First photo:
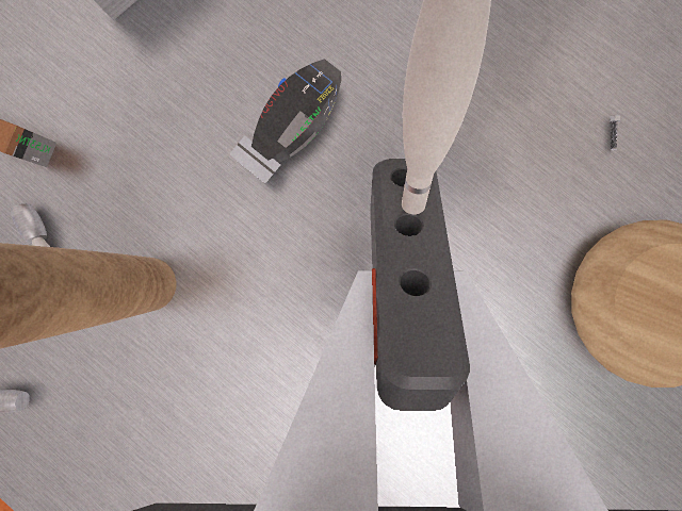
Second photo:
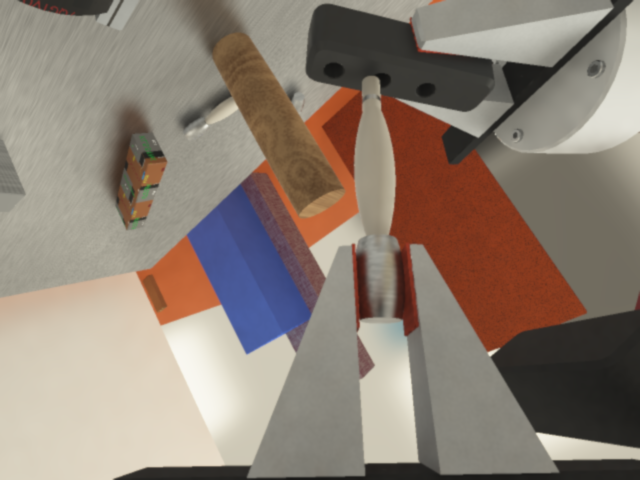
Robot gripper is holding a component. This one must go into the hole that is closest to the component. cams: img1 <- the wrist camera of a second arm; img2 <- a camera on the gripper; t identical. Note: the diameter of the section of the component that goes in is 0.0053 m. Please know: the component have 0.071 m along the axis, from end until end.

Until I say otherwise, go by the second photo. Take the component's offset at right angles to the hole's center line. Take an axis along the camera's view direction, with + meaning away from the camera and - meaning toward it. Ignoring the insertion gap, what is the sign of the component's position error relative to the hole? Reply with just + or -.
-
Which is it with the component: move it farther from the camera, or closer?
Move it farther from the camera, 2 mm.
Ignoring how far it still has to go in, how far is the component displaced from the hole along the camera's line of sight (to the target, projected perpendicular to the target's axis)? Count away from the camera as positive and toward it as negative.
-2 mm
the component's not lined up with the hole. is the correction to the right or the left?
to the right
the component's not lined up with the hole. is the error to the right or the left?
to the left
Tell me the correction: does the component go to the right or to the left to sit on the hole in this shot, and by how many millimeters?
To the right, 3 millimeters
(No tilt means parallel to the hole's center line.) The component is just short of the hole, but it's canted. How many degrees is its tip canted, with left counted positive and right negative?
+2°
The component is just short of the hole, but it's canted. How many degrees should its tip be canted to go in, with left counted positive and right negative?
-2°
